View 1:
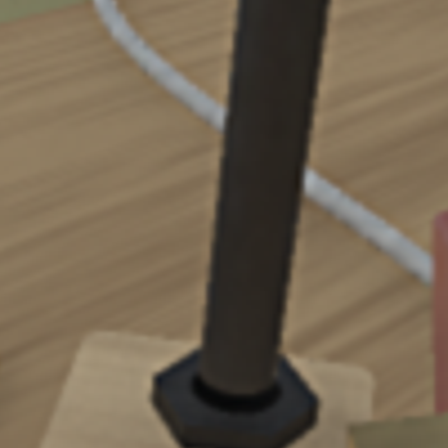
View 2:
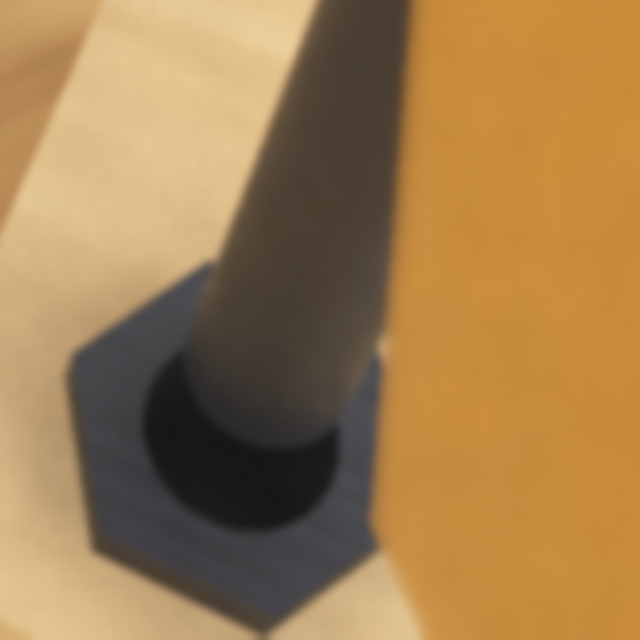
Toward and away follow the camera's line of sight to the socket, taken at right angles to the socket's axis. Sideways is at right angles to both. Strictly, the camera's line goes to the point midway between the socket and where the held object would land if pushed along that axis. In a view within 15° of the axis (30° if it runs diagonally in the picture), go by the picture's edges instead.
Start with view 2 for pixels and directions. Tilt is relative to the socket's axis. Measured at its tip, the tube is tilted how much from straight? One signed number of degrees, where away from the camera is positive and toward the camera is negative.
-2°
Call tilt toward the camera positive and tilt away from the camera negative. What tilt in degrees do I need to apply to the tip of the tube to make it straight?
-2°
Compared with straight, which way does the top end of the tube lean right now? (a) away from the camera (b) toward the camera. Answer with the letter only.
a
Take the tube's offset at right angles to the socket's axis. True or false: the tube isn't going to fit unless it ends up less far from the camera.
True
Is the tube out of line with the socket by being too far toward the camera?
No
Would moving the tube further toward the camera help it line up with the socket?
Yes
